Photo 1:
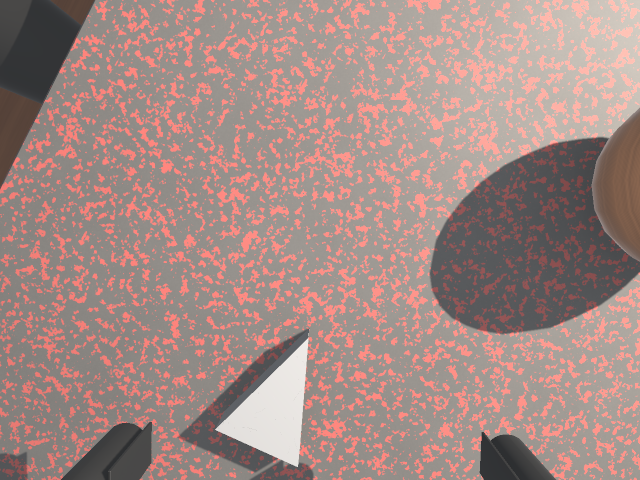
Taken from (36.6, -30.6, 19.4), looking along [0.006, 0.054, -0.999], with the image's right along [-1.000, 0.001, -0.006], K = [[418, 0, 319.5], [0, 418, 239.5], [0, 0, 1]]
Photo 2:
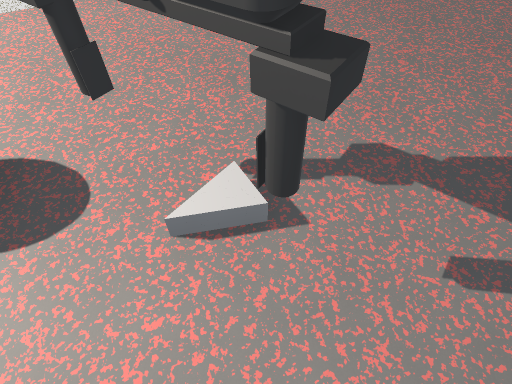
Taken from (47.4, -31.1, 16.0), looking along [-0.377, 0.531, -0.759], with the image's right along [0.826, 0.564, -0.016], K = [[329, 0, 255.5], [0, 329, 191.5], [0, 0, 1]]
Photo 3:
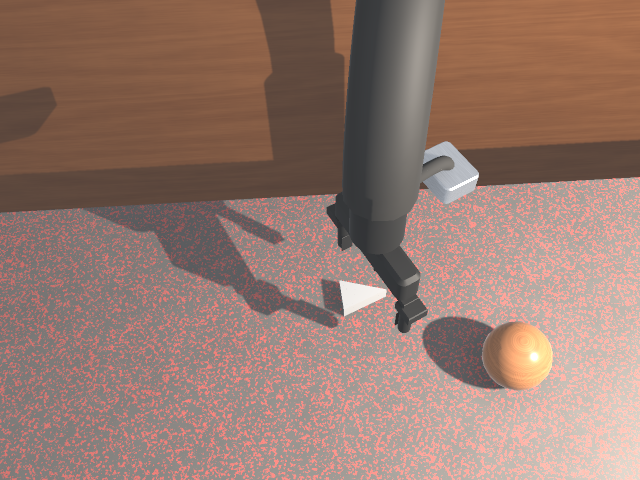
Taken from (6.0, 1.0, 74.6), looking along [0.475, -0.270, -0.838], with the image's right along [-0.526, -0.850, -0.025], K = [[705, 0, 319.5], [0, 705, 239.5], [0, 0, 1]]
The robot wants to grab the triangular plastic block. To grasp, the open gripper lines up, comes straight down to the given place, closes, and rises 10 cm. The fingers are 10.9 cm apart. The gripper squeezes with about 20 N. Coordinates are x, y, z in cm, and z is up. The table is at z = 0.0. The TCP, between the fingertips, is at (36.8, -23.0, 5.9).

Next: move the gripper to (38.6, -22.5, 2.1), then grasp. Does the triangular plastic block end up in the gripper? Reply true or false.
false

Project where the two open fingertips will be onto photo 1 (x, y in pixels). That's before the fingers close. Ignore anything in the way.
(146, 404) and (402, 412)
